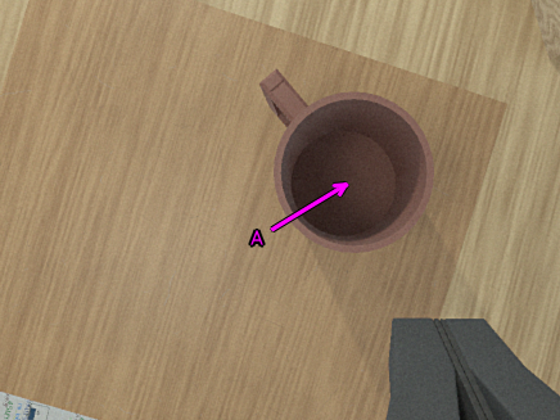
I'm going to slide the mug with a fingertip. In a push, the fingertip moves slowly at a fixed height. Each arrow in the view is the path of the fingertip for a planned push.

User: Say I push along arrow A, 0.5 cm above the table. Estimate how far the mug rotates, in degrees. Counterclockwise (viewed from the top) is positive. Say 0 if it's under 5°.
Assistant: 23
